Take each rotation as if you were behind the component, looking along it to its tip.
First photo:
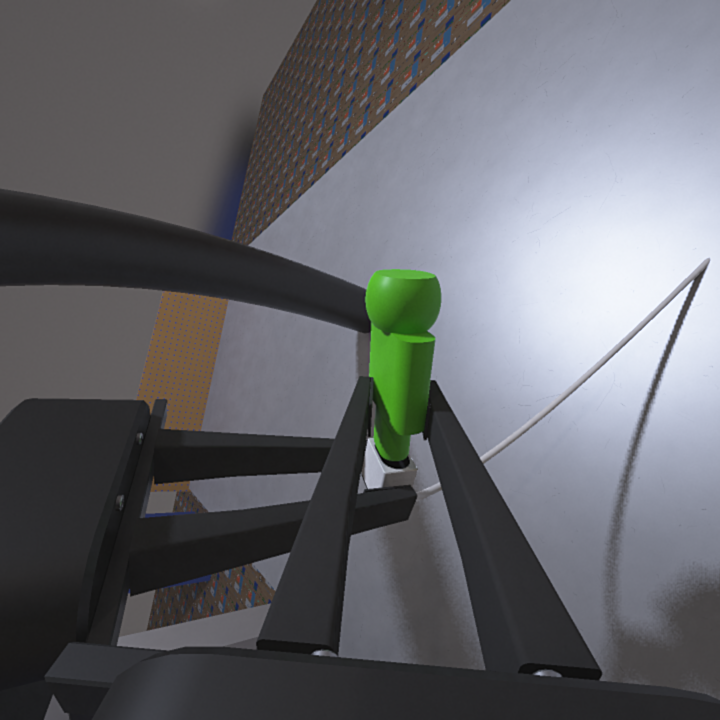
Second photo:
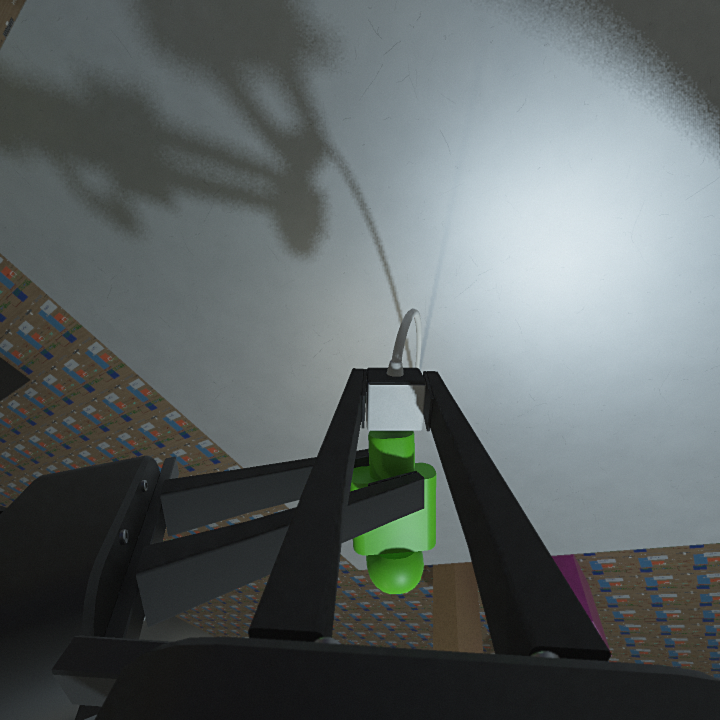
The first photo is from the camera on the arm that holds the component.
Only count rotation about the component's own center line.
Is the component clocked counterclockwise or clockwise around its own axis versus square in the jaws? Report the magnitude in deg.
Counterclockwise, 18°
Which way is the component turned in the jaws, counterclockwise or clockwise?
Counterclockwise
